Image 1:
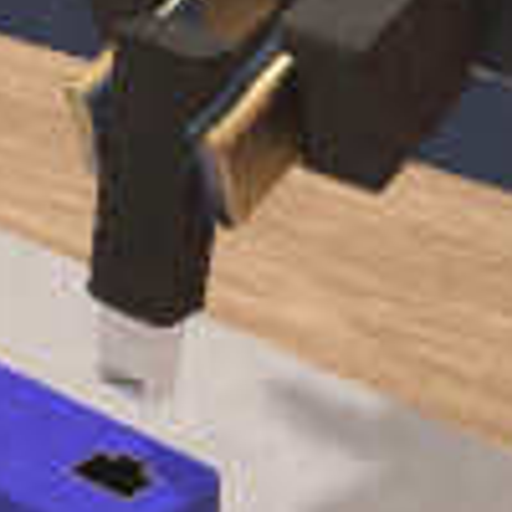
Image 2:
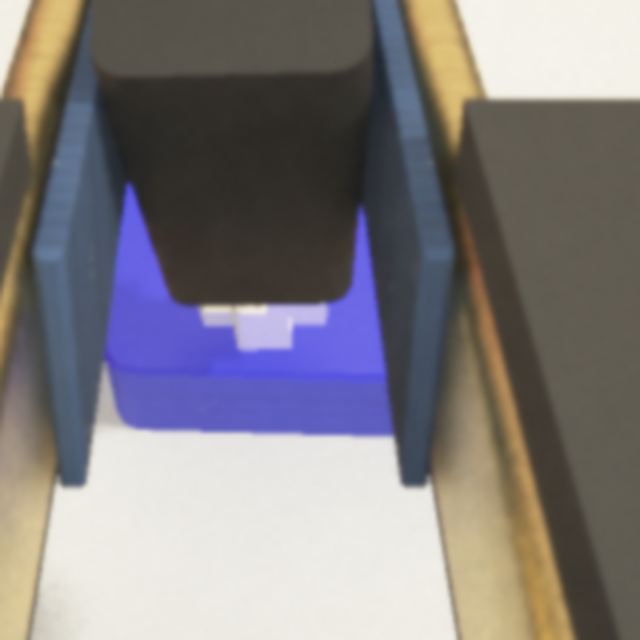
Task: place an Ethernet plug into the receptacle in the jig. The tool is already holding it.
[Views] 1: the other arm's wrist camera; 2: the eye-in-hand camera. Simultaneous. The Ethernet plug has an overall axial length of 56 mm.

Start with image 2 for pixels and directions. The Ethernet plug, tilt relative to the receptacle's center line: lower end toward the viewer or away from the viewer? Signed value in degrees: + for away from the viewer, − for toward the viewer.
8

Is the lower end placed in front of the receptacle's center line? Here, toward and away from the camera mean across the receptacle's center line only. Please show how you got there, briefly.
Image 2: lower end at (264, 290), receptacle at (236, 255)
Image 1: lower end at (134, 387), receptacle at (112, 475)
Let g be the gap along the axis, d the offset away from image 2's camera, and s the offset to the right in image 2
s ≈ 2.9 mm
In image 2 it looks -3.2 mm out along the axis: 0.45 g + 0.89 d - 0.02 s = -3.2
In image 1 it looks 14.1 mm out along the axis: 0.81 g - 0.44 d + 0.39 s = 14.1
Solving: g = 11.1 mm, d = -9.1 mm
Final answer: Yes

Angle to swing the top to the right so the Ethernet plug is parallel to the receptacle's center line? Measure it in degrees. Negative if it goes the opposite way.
3
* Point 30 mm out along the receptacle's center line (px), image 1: (108, 311)
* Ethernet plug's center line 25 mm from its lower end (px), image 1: (152, 242)
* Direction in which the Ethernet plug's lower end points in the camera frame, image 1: [-0.16, 0.78, 0.61]
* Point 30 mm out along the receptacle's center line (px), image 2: (235, 100)
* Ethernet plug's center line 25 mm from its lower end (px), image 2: (253, 191)
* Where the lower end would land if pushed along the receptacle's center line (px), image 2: (263, 337)
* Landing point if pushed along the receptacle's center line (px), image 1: (135, 444)

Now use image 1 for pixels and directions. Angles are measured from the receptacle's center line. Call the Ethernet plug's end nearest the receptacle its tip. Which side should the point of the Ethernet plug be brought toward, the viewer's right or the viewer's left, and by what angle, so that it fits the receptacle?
The viewer's right, 7°

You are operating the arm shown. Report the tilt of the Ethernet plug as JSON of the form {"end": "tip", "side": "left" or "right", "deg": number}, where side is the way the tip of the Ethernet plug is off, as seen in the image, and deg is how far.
{"end": "tip", "side": "left", "deg": 7}
